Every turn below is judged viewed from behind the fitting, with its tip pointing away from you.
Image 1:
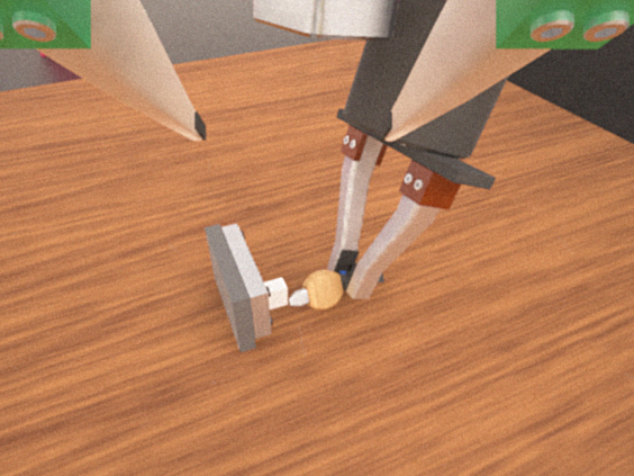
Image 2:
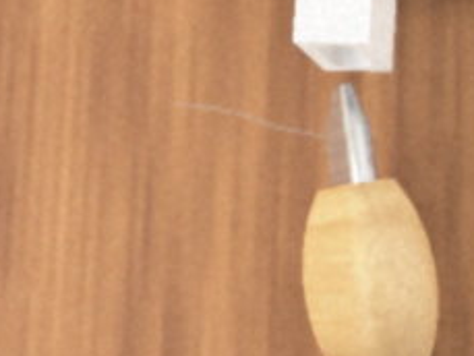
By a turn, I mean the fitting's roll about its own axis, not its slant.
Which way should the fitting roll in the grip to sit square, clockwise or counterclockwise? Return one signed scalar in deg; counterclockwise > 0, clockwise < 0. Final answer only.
22
